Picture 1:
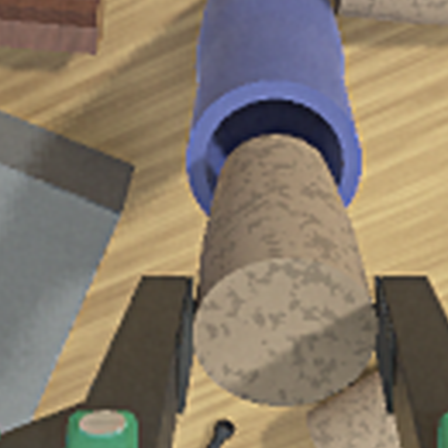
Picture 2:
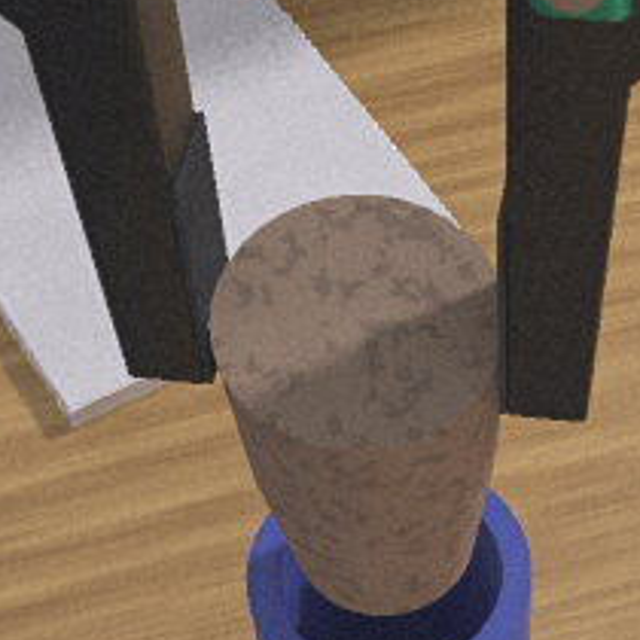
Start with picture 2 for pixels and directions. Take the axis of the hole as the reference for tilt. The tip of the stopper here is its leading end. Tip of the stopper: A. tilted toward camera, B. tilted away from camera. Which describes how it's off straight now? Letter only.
B
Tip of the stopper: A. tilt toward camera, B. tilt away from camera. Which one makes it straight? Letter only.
A
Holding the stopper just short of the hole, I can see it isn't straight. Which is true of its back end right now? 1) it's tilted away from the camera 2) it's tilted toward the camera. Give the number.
2
